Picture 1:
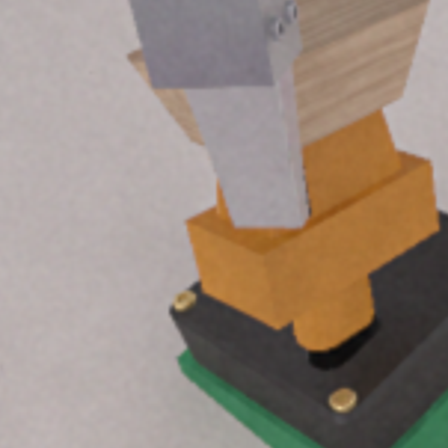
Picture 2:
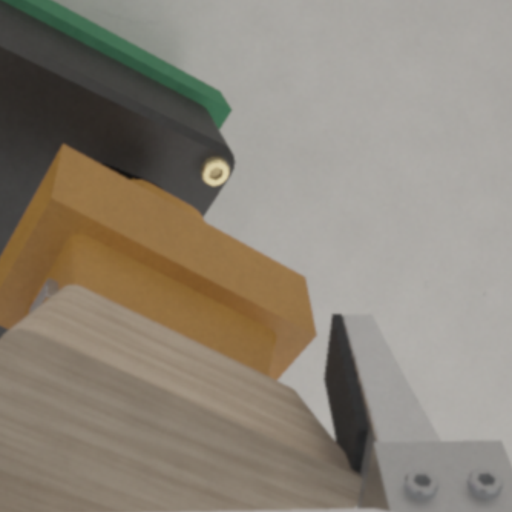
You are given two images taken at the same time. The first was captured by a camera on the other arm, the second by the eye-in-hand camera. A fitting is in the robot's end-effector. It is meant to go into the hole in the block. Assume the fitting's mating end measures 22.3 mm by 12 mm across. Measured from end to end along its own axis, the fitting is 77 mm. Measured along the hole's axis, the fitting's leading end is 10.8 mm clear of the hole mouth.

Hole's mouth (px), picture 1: (343, 338)
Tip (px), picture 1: (336, 327)
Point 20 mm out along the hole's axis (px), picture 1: (324, 286)
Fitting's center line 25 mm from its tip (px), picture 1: (320, 241)
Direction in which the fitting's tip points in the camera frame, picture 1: [0.10, 0.81, 0.58]
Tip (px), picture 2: (157, 215)
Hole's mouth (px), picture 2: (120, 199)
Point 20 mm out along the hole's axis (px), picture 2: (139, 251)
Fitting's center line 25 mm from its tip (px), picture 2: (154, 282)
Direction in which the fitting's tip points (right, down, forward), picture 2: [-0.05, -0.67, 0.74]
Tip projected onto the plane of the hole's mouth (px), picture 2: (145, 188)
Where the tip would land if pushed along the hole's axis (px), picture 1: (346, 354)
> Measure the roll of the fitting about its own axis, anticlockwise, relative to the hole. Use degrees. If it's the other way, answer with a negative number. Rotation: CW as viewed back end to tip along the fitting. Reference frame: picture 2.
0
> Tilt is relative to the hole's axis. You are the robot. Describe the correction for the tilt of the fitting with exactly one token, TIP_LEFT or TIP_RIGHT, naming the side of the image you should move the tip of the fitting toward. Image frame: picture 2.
TIP_LEFT
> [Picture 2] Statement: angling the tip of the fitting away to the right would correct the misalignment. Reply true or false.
false
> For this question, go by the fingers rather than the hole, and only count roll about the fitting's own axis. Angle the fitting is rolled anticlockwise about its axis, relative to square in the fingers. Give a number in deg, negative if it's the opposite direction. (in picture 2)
-32
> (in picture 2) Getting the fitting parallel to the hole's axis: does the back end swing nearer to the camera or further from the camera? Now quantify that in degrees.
Further, 7 deg
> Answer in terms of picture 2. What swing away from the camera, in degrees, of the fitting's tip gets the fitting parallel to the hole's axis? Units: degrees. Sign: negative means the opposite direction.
-7
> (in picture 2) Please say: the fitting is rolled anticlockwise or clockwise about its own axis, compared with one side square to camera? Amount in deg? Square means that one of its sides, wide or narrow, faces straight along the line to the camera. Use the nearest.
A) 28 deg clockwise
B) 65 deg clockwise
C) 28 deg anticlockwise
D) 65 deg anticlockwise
A
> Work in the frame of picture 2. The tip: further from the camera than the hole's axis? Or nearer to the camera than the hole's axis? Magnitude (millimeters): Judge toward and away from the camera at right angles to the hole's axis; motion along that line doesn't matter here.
Nearer, 0.2 mm
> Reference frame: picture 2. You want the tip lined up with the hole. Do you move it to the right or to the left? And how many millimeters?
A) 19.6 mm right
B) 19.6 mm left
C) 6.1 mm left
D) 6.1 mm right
C
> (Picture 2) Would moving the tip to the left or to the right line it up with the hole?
Left
